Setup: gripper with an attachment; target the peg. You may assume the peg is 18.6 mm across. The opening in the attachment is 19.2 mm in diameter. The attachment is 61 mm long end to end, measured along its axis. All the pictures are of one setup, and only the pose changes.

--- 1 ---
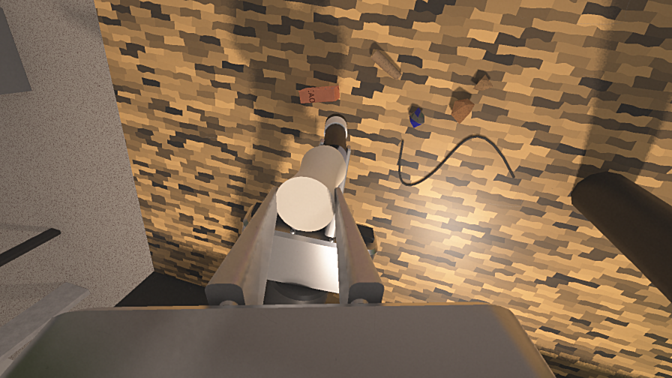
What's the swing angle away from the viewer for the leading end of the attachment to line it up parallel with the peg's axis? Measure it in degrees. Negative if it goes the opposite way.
-3.7
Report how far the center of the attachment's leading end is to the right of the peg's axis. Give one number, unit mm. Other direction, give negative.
-5.4
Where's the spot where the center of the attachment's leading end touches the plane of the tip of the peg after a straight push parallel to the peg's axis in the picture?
(326, 156)
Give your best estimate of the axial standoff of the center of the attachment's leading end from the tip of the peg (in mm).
13.7

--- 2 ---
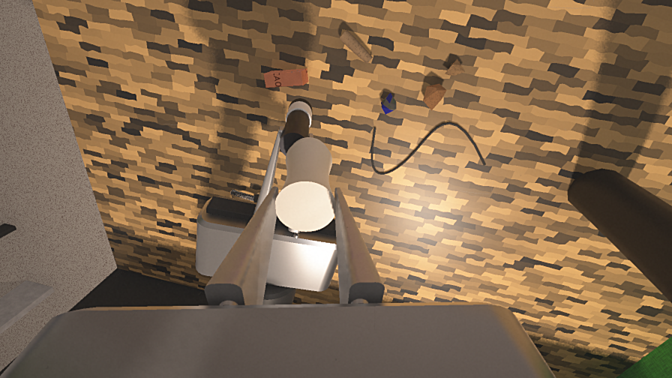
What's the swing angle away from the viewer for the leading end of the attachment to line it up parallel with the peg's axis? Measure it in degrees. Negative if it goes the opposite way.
0.0
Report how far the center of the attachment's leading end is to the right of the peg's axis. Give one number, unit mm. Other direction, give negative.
11.2
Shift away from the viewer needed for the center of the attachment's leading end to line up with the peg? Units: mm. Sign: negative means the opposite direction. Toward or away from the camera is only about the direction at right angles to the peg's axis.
-5.3
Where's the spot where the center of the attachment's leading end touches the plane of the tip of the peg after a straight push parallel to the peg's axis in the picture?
(309, 155)
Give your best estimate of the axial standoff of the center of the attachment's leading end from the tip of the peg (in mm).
0.5

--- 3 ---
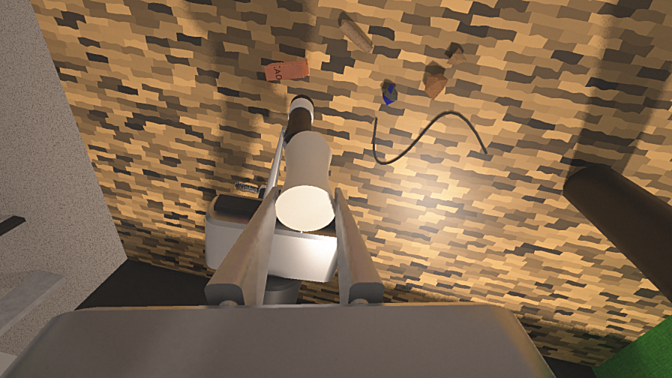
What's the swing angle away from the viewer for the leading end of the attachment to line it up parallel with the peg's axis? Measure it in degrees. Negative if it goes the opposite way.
3.1
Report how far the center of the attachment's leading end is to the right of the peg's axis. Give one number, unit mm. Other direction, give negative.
7.9
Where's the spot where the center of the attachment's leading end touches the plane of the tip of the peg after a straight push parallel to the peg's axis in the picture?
(308, 145)
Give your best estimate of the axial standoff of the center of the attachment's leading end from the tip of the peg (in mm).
4.9

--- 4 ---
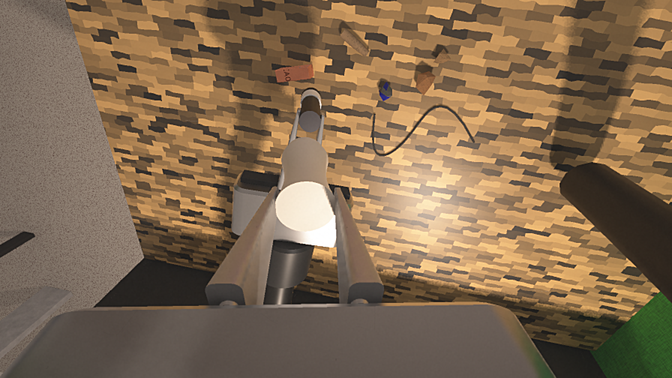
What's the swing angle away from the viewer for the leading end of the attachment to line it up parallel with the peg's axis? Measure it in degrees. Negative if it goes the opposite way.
0.0
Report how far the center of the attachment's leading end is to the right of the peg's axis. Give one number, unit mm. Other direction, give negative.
-2.3
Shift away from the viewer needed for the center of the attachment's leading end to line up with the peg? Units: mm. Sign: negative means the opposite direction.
-4.1
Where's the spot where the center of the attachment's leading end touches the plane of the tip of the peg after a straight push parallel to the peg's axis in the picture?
(306, 126)
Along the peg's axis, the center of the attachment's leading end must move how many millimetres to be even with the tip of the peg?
Hard to tell at this size: roughly 49 to 75 mm. A closer look would settle it.

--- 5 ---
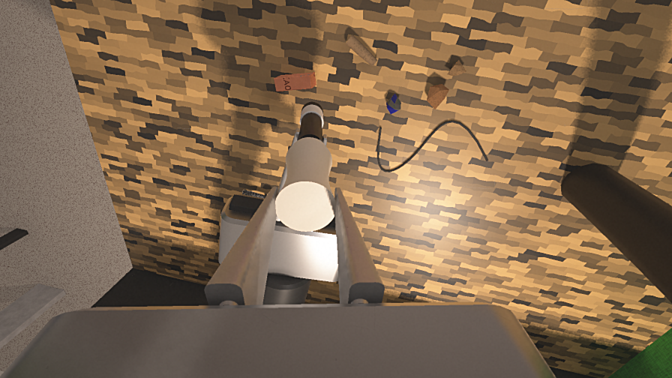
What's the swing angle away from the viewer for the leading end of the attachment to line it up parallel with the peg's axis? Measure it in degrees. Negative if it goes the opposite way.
0.0
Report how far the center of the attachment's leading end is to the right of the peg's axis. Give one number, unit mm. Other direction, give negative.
0.0
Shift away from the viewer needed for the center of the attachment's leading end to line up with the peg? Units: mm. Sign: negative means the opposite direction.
0.0
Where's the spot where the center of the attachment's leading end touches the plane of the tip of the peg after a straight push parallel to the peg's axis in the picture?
(310, 146)
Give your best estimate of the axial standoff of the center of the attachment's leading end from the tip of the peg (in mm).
16.2

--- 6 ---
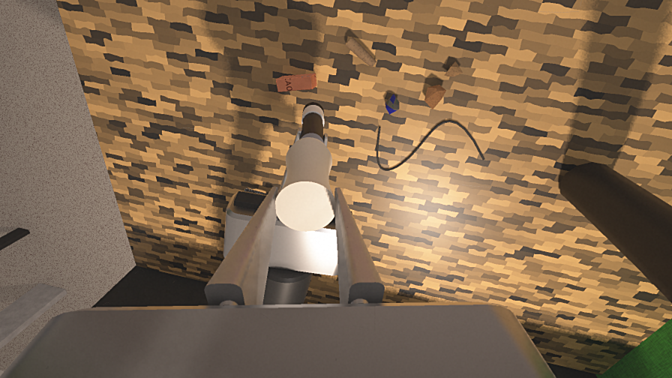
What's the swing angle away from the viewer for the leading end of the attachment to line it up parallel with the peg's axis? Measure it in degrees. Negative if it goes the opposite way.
0.0
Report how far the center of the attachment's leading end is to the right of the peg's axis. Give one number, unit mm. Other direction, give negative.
-1.1
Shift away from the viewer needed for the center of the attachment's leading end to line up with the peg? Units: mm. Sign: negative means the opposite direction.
2.9
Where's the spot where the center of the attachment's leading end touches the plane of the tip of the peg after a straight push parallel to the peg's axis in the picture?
(310, 140)
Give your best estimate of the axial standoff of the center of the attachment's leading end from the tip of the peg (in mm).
26.5

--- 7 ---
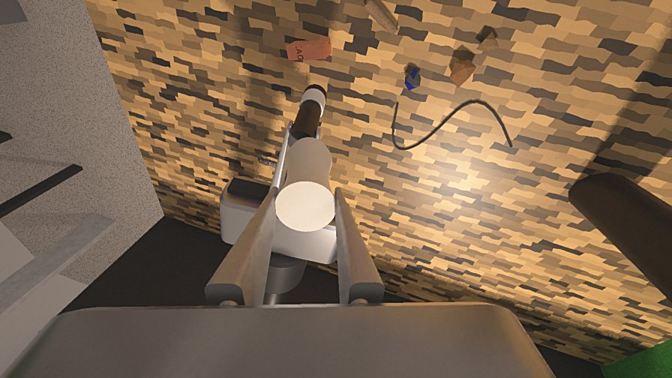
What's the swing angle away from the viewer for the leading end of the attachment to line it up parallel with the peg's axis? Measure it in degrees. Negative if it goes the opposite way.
-11.2
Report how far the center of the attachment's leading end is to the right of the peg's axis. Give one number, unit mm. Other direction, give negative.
8.5
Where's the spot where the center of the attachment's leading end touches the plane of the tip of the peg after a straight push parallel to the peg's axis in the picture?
(312, 144)
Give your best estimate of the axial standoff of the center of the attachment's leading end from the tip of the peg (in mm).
13.9

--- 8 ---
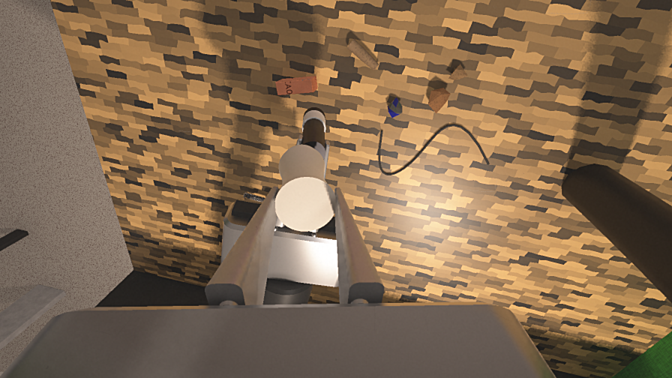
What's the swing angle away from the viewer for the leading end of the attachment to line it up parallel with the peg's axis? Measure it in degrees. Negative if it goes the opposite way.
-7.0
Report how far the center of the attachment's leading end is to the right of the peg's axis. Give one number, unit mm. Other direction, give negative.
-7.2
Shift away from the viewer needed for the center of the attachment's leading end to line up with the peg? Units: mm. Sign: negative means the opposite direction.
-1.7
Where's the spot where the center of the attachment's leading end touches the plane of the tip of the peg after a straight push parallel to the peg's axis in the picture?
(302, 154)
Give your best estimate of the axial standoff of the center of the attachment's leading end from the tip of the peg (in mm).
14.5
